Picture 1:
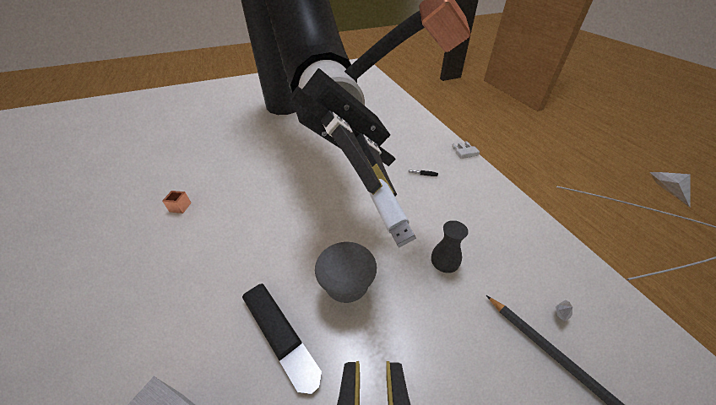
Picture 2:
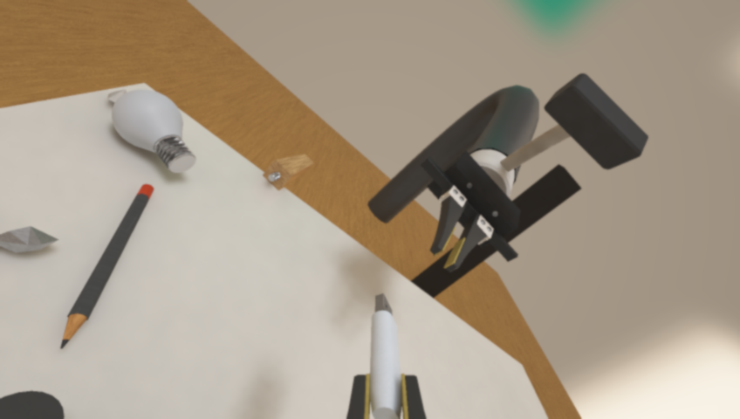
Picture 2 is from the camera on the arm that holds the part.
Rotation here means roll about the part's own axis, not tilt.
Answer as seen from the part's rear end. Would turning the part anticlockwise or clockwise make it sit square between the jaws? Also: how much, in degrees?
21° clockwise
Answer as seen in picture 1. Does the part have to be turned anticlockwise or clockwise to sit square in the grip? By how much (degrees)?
21° anticlockwise
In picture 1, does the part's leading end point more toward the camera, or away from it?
Toward
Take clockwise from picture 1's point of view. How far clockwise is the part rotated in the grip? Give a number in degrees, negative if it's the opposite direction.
21
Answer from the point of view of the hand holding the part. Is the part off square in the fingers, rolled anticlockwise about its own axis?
Yes
